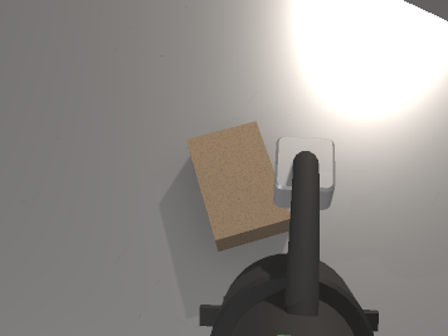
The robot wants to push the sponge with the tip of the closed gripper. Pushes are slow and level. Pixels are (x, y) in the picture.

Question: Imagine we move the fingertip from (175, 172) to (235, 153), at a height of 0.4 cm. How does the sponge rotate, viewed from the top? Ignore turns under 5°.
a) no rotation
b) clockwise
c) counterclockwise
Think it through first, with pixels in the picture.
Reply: In the picture, it goes mostly right.
The center of mass is at (237, 184). Projected to the push's height, it's at (238, 189).
The push's line passes above the center of mass.
Pushing right, above the center of mass, turns it clockwise.
Answer: b
